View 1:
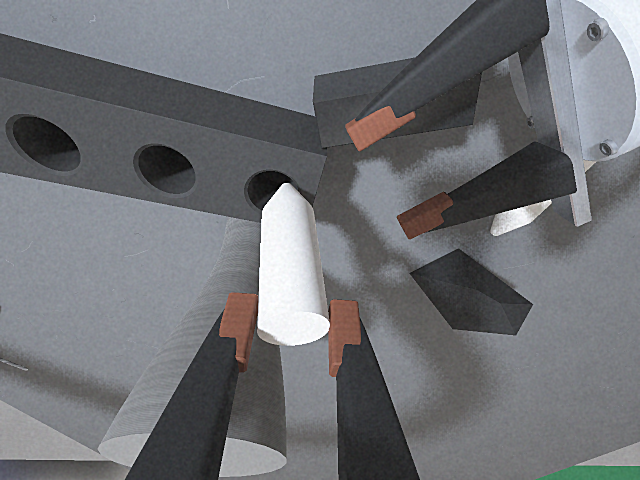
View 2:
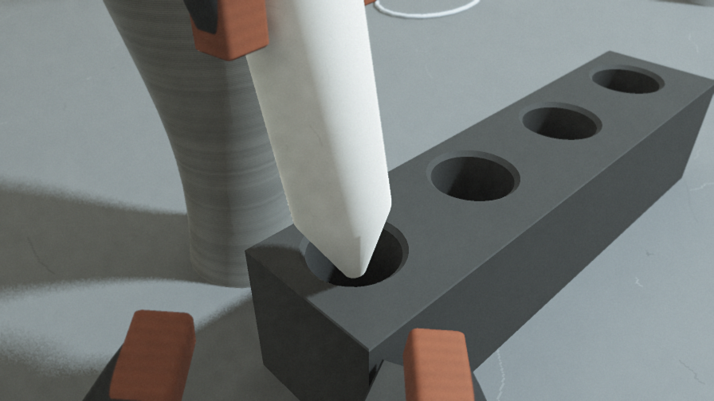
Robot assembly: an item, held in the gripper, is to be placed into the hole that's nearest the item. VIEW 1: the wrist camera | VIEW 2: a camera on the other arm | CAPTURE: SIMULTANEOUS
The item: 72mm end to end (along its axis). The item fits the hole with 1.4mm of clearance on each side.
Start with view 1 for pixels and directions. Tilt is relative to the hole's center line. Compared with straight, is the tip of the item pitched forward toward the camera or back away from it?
The tip is pitched forward toward the camera.

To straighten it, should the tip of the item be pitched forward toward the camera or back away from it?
The tip should be pitched back away from the camera.

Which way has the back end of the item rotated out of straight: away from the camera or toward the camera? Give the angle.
Away from the camera, 3°

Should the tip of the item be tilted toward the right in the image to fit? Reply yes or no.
yes

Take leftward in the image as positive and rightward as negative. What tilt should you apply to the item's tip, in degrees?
-8°

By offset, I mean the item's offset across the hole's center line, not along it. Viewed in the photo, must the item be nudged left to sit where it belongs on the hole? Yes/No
Yes

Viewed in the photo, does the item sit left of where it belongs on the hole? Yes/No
No

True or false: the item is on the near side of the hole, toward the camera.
True

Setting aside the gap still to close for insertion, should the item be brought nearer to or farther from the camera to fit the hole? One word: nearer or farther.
farther
